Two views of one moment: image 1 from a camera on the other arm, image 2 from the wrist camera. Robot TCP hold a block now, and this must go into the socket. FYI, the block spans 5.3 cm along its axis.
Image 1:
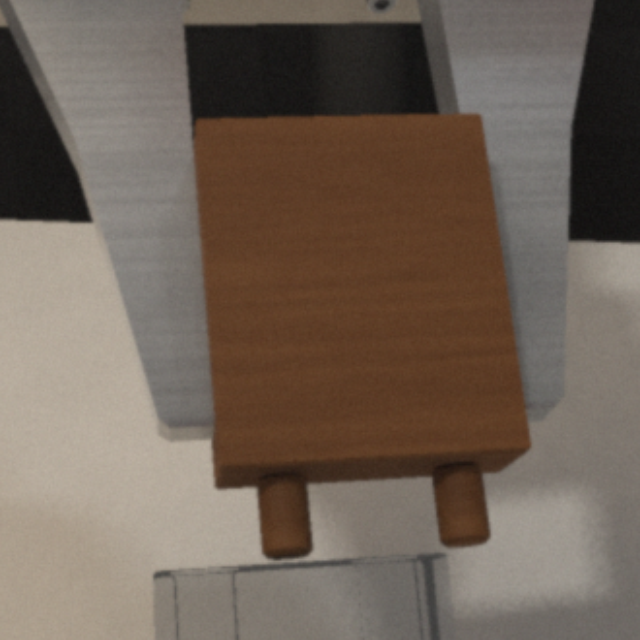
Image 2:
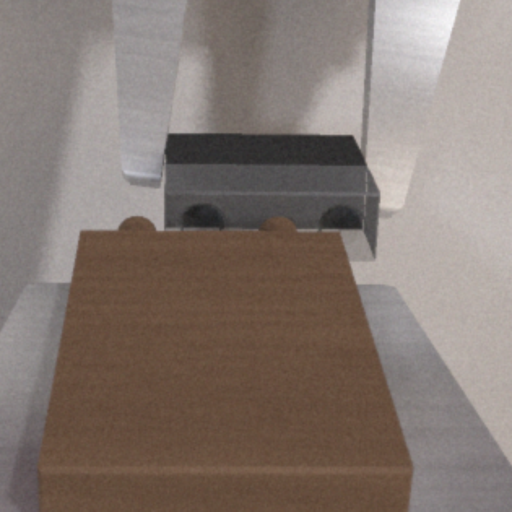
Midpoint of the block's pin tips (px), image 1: [378, 550]
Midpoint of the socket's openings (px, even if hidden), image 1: [295, 565]
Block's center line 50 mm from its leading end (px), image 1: [334, 156]
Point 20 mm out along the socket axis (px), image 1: [282, 392]
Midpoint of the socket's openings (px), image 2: [271, 227]
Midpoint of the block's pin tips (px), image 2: [207, 231]
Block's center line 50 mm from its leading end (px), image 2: [223, 498]
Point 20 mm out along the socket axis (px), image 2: [285, 300]
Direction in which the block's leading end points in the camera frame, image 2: [-0.02, -0.32, 0.95]
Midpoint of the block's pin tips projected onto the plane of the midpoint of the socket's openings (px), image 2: [207, 228]
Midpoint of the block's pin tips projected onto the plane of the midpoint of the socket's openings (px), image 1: [378, 560]

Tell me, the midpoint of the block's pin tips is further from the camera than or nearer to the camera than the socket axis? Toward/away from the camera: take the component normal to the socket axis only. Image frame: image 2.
Nearer

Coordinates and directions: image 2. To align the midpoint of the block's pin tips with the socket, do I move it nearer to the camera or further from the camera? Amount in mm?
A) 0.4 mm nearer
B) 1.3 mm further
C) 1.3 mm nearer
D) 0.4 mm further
B

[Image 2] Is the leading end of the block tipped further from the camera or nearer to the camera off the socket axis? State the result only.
Nearer

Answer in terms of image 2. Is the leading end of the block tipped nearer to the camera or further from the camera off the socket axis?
Nearer

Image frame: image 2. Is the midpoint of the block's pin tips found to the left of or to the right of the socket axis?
Left

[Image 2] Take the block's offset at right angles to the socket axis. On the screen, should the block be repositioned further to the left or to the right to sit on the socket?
It should be repositioned further to the right.

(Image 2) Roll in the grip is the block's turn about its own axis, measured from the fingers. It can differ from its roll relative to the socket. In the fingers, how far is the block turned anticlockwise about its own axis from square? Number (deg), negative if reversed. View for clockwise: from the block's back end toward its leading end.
0
